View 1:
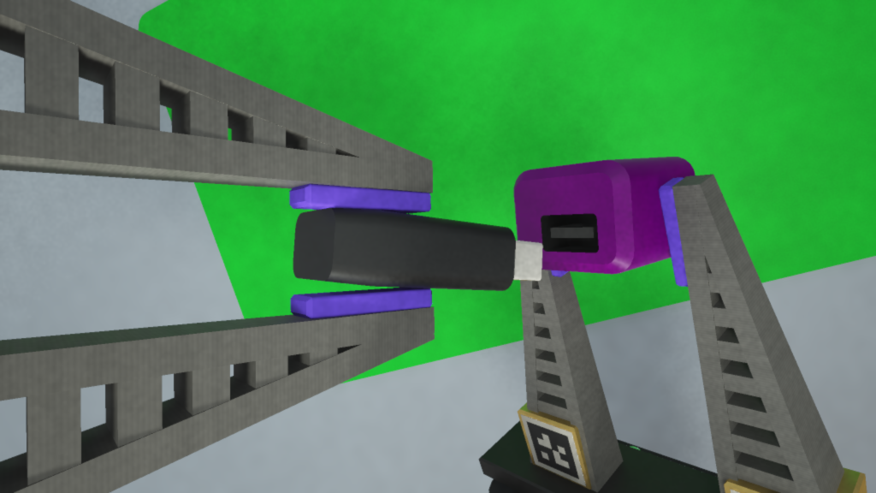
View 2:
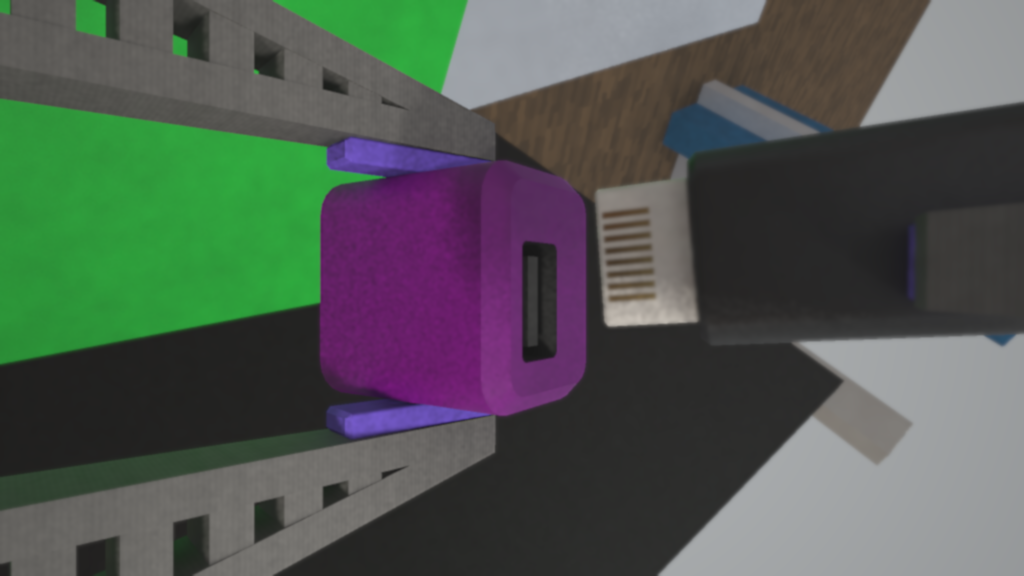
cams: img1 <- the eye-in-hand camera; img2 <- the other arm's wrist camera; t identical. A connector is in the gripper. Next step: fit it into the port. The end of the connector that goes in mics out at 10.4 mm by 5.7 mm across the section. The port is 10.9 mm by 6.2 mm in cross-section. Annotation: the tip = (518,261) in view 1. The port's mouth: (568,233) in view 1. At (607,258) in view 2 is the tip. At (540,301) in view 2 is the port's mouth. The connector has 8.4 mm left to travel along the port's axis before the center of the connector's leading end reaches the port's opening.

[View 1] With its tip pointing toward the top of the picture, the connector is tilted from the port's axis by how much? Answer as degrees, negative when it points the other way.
-13
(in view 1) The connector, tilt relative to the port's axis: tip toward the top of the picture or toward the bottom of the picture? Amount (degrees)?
13 deg down
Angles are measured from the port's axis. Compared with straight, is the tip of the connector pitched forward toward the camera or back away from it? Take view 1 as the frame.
The tip is pitched forward toward the camera.
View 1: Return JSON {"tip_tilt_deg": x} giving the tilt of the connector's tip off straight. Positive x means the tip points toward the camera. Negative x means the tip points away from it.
{"tip_tilt_deg": 2}
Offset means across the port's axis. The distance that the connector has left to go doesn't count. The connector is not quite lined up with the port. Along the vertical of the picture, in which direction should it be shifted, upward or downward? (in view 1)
Upward
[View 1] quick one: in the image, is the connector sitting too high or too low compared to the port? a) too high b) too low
b
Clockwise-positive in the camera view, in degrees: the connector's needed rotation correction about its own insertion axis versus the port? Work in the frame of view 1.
2°
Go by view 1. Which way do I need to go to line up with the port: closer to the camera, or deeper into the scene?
Closer to the camera.
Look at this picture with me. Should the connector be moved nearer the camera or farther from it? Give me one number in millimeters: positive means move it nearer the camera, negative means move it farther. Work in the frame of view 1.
+4.1 mm
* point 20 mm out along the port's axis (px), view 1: (480,250)
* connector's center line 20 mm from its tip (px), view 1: (411,252)
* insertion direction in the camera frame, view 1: [0.77, -0.13, 0.63]
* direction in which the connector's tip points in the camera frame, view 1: [0.82, 0.08, 0.57]
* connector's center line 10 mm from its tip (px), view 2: (741,246)
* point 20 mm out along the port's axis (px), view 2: (771,304)
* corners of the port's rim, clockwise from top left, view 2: (521,240), (556,244), (556,357), (521,363)
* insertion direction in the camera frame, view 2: [-0.83, 0.00, 0.56]
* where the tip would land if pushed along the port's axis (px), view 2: (519,261)
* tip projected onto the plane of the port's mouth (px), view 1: (552,253)
